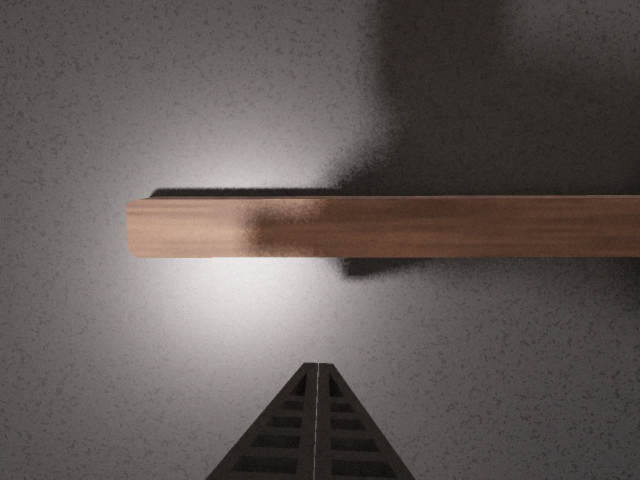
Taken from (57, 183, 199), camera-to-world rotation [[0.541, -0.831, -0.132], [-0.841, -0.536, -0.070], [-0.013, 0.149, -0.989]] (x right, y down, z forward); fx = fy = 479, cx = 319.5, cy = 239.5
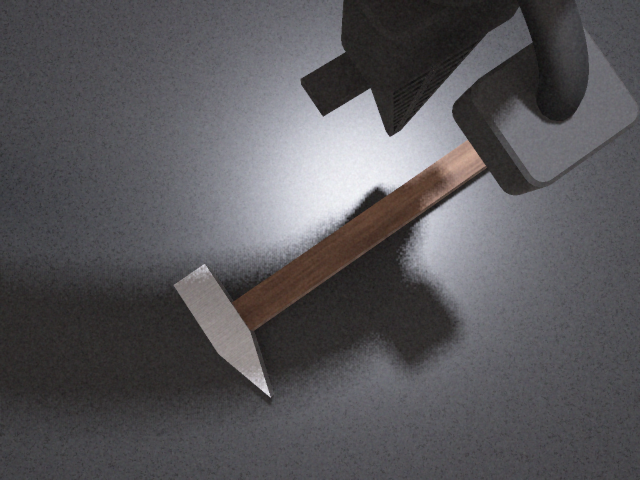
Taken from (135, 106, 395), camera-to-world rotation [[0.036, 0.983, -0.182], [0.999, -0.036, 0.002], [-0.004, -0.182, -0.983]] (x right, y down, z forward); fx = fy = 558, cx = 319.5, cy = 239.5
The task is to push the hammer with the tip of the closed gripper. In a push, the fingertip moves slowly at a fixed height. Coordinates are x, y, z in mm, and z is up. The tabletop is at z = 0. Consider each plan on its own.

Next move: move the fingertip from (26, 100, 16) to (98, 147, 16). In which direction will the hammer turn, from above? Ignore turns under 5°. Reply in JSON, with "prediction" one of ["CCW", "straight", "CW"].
{"prediction": "CW"}

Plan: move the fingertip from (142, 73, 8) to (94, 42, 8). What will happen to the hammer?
It slides along with almost no turn.

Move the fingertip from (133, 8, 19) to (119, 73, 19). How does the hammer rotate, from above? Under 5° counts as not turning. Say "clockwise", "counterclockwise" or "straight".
counterclockwise

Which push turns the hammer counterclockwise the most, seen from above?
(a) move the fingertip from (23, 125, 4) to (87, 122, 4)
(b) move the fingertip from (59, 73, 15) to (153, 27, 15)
(b)

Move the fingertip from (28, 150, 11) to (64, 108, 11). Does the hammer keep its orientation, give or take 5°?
Yes.

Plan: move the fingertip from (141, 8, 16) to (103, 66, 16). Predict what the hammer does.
It slides along with almost no turn.

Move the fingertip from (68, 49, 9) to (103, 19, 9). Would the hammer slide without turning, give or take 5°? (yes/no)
no

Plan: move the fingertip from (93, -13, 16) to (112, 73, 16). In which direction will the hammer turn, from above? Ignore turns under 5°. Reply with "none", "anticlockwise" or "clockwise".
clockwise

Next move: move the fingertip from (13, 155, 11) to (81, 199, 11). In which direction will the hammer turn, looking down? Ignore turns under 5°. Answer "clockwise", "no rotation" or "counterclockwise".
clockwise
